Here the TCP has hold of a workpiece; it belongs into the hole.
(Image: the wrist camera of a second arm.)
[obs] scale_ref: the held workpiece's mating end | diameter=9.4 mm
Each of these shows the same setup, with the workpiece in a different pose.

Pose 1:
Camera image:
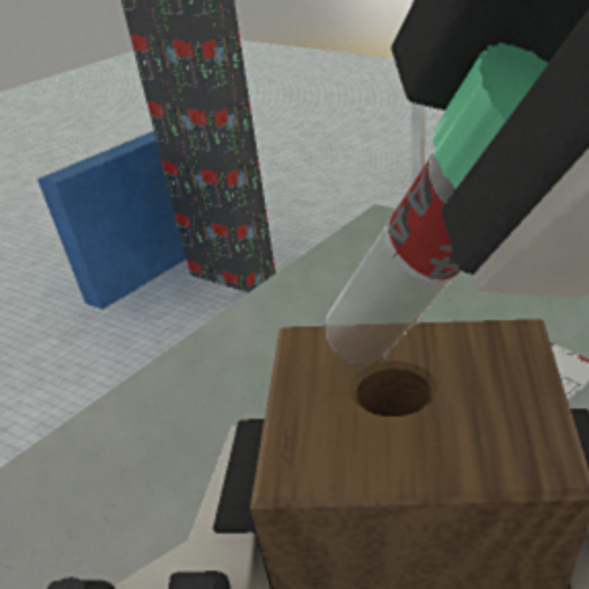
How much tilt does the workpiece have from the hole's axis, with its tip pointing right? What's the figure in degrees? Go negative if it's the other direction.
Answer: -27
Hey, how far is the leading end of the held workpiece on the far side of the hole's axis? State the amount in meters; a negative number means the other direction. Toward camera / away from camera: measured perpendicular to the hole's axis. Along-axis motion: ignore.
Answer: 0.005
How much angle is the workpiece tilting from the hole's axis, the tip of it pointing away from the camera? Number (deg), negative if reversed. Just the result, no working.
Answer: 21
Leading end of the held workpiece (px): (355, 337)
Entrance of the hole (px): (393, 387)
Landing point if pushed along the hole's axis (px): (357, 364)

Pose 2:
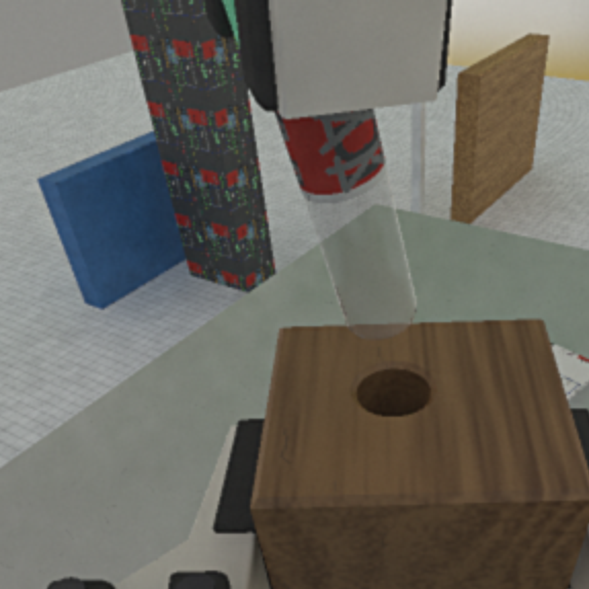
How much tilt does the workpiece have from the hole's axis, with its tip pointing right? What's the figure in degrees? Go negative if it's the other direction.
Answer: 11
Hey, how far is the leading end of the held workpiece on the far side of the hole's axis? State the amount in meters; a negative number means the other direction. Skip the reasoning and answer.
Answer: 0.004
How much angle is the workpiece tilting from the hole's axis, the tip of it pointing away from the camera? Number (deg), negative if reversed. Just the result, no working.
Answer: 4
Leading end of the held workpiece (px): (382, 317)
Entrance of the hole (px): (393, 387)
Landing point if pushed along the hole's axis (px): (384, 368)

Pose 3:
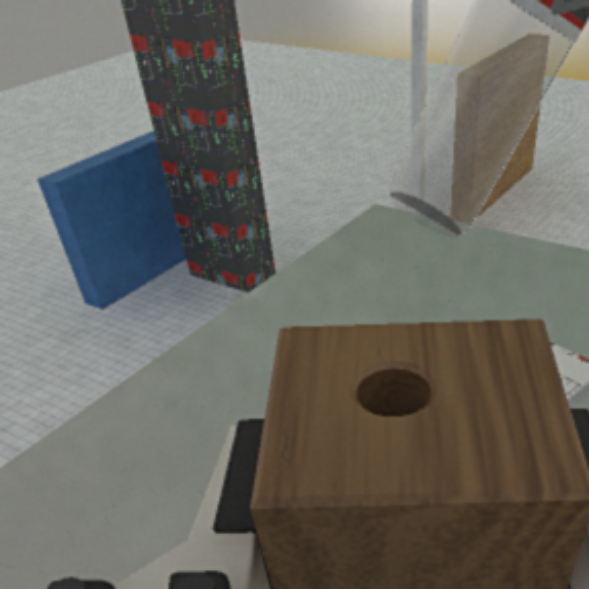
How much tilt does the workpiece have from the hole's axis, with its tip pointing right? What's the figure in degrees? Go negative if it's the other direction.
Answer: -27
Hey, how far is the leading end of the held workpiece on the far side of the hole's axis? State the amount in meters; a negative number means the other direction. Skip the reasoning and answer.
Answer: -0.002
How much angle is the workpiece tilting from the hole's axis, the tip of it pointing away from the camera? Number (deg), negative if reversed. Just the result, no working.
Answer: -9
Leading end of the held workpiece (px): (426, 214)
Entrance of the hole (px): (393, 387)
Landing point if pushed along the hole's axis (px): (422, 397)
